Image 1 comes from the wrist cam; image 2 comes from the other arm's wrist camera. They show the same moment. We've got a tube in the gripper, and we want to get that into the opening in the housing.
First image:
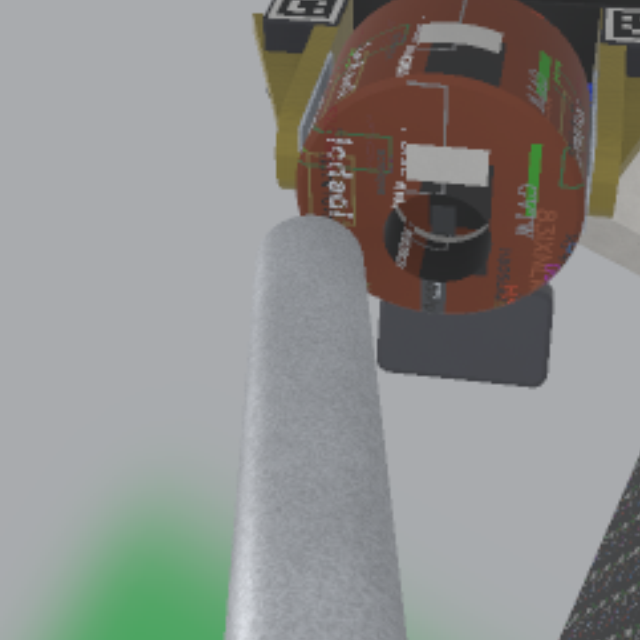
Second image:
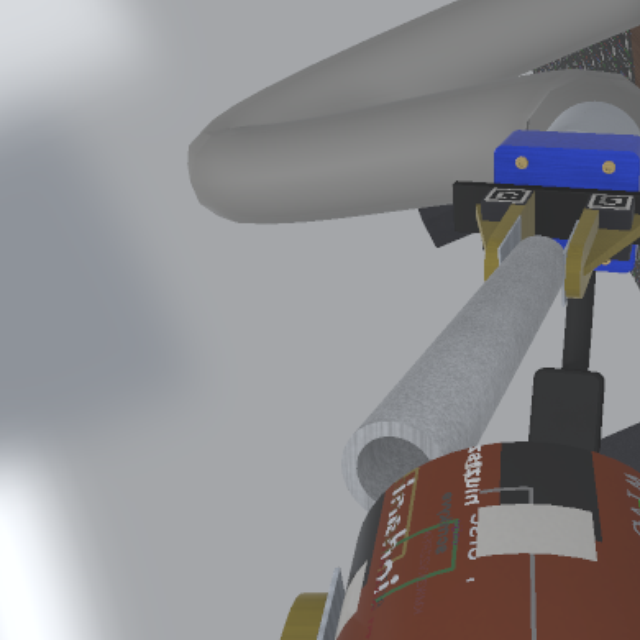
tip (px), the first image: (309, 265)
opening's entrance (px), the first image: (437, 239)
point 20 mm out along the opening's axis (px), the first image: (423, 307)
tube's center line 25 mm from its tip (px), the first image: (310, 329)
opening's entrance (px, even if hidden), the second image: (525, 527)
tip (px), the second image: (395, 474)
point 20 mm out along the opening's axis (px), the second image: (524, 438)
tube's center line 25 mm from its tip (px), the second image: (441, 407)
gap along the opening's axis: 11.3 mm
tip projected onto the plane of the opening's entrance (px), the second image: (385, 527)
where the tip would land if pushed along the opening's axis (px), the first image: (321, 229)
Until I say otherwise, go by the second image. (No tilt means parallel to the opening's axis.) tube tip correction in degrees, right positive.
14
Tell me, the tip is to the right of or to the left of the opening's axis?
left
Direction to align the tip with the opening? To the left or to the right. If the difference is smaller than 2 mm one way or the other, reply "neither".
right
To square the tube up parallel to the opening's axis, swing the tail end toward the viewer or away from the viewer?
toward
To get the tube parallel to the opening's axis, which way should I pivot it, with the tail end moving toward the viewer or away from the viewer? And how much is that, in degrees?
12 deg toward
